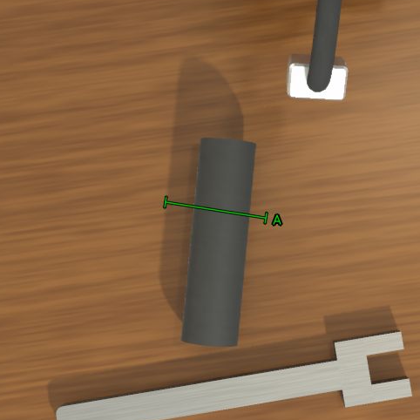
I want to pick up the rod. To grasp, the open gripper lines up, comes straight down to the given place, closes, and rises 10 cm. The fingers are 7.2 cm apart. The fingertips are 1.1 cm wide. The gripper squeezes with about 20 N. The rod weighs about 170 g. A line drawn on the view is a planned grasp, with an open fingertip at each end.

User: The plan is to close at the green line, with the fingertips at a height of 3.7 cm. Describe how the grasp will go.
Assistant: It slips out of the fingers as they lift.
